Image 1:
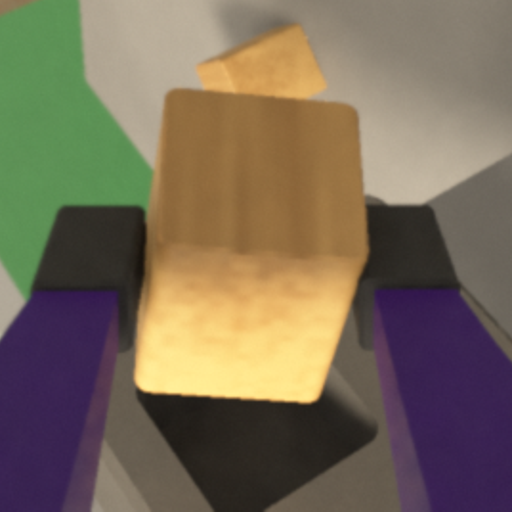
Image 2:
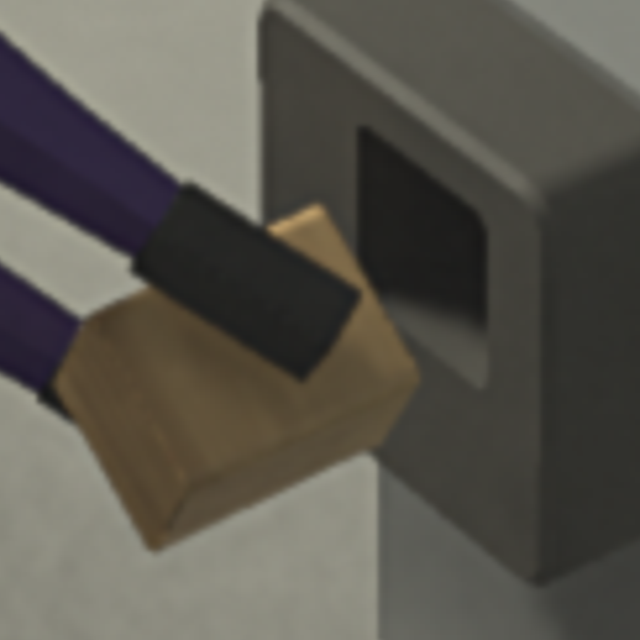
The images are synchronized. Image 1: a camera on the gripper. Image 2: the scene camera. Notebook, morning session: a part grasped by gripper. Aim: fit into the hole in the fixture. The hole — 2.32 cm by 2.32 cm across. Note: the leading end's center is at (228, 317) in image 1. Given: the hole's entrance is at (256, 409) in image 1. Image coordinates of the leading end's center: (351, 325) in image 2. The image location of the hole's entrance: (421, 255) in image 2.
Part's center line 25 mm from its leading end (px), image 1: (259, 188)
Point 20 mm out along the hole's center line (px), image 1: (257, 318)
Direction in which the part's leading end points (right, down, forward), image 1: [-0.16, 0.69, 0.71]
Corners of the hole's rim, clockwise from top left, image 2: (355, 116), (487, 218), (487, 396), (357, 291)
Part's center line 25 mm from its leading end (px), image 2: (146, 423)
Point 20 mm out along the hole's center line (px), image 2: (268, 323)
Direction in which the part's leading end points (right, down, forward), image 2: [0.86, -0.39, 0.34]
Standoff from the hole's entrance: 13.4 mm
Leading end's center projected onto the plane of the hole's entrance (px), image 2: (453, 279)
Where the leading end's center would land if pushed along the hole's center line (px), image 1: (229, 376)
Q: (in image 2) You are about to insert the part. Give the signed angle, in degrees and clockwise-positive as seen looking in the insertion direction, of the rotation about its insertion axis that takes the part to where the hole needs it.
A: -33°
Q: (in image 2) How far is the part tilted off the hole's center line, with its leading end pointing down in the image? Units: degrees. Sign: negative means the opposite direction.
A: -1
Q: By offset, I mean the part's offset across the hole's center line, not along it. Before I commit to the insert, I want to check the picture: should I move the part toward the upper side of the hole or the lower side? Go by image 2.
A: Move it toward the upper side in the picture.
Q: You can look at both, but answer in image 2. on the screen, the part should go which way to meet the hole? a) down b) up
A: b
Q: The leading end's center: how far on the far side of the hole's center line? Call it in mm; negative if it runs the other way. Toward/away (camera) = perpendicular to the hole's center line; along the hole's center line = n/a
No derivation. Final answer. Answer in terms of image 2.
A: -4.3
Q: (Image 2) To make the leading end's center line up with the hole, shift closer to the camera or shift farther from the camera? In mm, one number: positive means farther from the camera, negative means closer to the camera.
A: 4.3
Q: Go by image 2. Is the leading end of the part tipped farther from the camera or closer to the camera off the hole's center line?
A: Closer
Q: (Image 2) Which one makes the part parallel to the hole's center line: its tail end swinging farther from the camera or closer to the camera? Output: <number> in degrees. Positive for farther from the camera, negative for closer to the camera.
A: -8
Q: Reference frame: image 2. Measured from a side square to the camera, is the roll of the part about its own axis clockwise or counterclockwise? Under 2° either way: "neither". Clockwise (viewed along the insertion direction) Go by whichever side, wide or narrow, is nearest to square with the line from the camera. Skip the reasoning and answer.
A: Counterclockwise
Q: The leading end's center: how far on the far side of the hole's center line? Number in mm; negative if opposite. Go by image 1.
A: 4.6
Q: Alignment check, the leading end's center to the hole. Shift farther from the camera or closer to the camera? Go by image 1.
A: Closer
